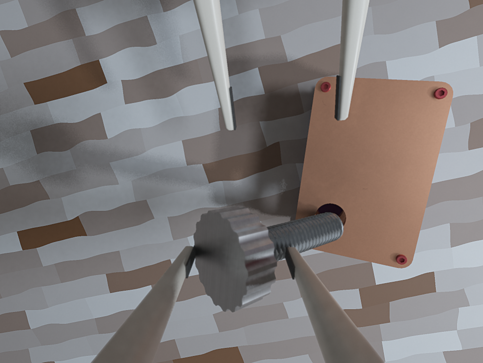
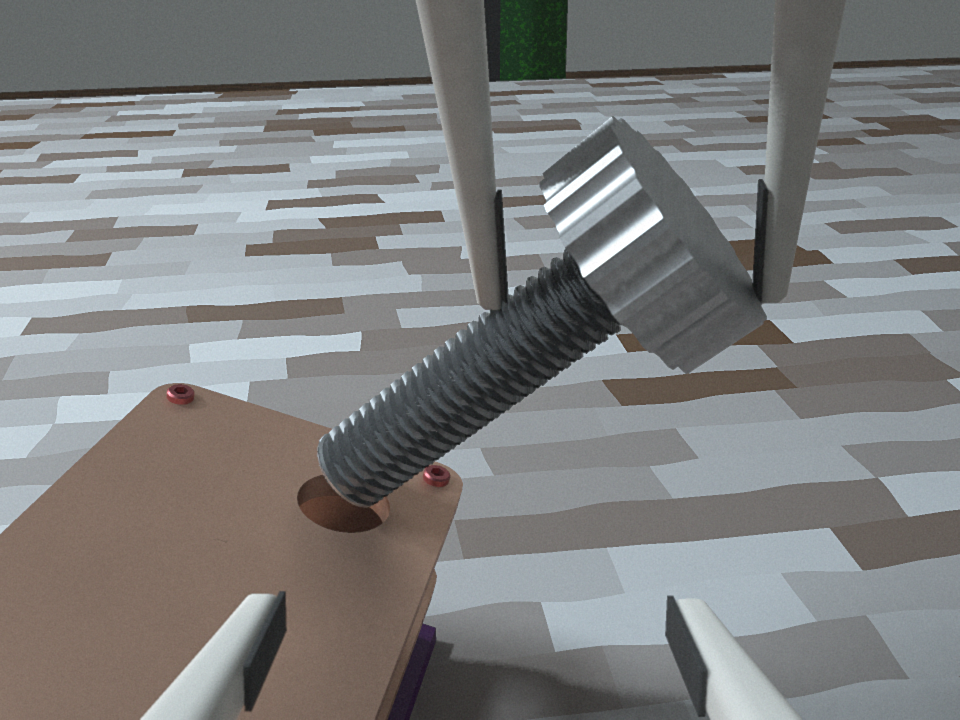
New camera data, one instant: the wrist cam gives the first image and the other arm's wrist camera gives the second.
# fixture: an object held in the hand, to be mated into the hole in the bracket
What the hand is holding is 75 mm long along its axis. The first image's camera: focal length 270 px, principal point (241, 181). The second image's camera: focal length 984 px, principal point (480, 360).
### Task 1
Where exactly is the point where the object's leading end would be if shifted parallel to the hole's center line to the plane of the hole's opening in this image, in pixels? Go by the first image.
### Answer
(331, 223)

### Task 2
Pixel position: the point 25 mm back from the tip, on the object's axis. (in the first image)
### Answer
(302, 234)

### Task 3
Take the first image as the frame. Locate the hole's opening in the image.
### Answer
(330, 217)

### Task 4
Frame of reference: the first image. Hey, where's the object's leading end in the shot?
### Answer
(331, 226)

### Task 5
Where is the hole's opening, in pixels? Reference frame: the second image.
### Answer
(343, 502)

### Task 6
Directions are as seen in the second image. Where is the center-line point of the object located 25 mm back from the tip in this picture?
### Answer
(448, 396)

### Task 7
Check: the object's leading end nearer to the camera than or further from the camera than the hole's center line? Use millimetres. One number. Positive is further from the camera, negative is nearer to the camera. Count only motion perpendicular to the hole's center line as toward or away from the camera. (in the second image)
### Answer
3.6

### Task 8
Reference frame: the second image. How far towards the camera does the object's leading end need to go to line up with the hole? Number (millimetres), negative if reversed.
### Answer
3.6

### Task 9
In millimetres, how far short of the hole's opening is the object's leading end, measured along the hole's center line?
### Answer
4.3 mm

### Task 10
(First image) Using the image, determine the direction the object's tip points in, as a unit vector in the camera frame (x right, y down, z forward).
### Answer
[0.79, -0.07, 0.61]

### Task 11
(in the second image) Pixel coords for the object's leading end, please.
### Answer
(347, 471)

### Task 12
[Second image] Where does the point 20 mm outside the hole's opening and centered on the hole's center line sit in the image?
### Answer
(363, 409)

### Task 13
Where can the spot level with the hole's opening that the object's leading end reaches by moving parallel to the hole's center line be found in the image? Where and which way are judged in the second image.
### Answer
(344, 489)

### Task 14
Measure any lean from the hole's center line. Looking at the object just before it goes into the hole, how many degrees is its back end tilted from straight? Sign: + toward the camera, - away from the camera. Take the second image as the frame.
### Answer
+5°

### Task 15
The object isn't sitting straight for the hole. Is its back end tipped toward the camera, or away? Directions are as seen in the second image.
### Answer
Toward

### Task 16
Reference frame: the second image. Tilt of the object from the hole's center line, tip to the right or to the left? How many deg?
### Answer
left, 34 degrees

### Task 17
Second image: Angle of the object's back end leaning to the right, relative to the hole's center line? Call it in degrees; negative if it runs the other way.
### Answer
34
